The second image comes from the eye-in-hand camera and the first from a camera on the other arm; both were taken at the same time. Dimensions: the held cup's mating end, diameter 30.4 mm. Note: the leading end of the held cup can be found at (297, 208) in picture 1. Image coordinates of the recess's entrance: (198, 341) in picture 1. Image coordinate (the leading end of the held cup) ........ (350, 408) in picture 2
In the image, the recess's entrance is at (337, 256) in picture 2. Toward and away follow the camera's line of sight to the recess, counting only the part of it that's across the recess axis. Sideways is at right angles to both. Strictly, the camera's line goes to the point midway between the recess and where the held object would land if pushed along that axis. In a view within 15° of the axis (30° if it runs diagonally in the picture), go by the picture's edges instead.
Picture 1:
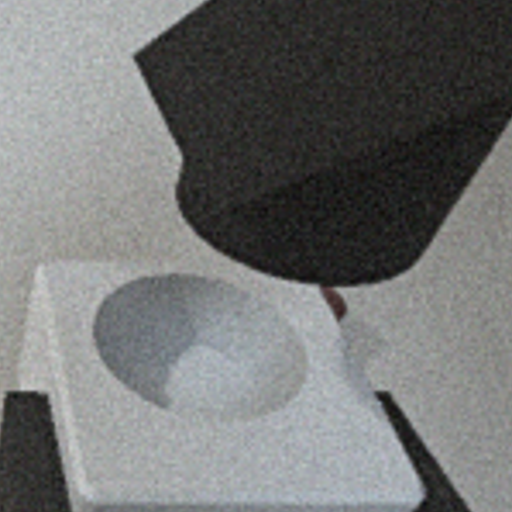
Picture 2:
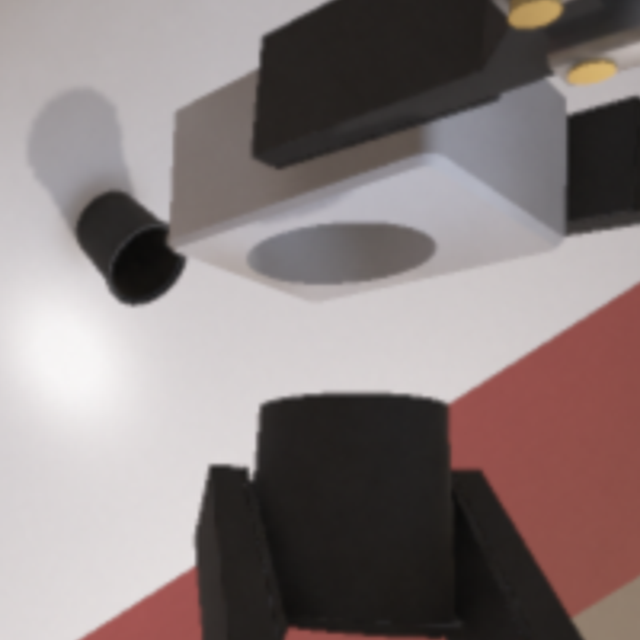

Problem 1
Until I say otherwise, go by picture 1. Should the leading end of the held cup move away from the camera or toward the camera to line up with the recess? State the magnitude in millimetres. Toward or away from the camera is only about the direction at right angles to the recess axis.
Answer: away, 3.2 mm

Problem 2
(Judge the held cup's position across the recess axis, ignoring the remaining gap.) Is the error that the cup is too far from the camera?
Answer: No
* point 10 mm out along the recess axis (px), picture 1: (216, 292)
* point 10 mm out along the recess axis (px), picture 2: (336, 310)
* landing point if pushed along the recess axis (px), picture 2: (355, 244)
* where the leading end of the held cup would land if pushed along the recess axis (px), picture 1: (229, 367)

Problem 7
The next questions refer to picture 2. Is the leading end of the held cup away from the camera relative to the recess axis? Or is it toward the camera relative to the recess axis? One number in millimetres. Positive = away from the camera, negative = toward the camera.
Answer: -5.8

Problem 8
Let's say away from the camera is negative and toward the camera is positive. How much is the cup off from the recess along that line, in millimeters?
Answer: +5.8 mm
